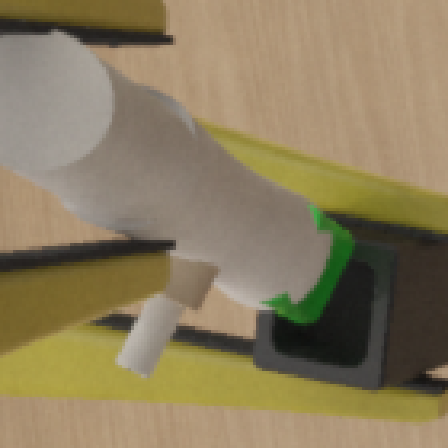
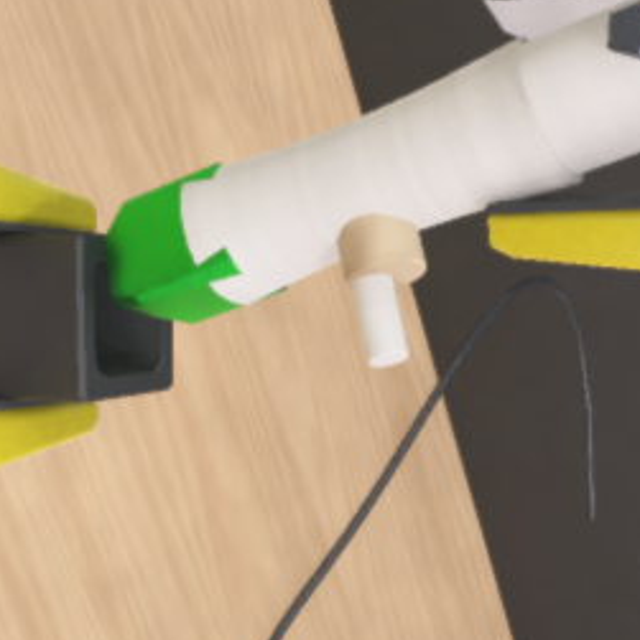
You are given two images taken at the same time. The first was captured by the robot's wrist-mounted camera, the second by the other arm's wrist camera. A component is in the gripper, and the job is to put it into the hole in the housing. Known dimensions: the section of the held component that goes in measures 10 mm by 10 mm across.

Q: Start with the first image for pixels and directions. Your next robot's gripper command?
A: Swing the component's rear end 16° down in the image and 8° away from the camera, pivoting on its leading end. Twist it 14° counterclockwise, as seen from its rear end. Shift the component 4.1 mm down in the image. Then push it straight in.
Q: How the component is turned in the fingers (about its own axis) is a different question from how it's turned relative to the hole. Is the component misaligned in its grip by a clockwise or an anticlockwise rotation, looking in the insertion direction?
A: Clockwise
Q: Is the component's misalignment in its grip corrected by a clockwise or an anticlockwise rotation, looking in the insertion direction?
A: Anticlockwise
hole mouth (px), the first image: (322, 308)
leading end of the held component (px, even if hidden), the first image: (305, 270)
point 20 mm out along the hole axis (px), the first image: (225, 331)
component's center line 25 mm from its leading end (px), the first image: (202, 206)
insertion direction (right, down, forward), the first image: [0.34, 0.01, 0.94]
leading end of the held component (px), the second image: (130, 275)
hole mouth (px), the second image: (130, 315)
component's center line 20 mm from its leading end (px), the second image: (325, 198)
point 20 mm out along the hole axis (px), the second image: (328, 316)
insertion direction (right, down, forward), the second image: [-0.90, -0.01, 0.44]
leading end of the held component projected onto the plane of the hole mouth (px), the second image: (118, 275)
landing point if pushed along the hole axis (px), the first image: (310, 269)
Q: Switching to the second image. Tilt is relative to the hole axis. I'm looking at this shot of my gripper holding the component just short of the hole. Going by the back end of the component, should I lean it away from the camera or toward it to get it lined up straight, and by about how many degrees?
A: Toward the camera, 2°
